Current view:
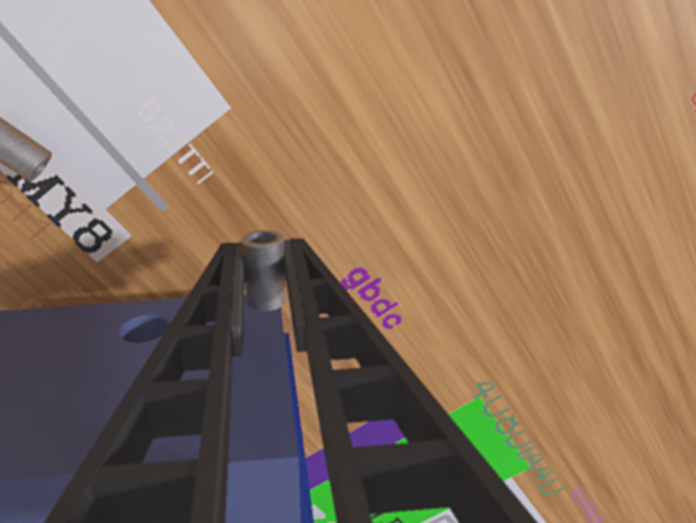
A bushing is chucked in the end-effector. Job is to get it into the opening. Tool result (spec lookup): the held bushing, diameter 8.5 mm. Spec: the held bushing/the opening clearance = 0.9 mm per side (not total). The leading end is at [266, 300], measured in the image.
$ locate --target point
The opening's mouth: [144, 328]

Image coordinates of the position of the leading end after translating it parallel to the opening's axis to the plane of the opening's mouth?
[268, 329]
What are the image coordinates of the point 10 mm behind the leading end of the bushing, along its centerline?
[263, 258]
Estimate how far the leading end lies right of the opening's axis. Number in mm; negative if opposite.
27
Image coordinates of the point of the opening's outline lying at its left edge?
[120, 331]
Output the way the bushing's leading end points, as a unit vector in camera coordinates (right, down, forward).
[0.04, 0.90, 0.44]
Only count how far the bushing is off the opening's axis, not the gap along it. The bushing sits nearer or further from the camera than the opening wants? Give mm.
Nearer, 8 mm.
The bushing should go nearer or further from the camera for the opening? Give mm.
Further, 8 mm.
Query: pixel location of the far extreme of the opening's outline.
[145, 316]
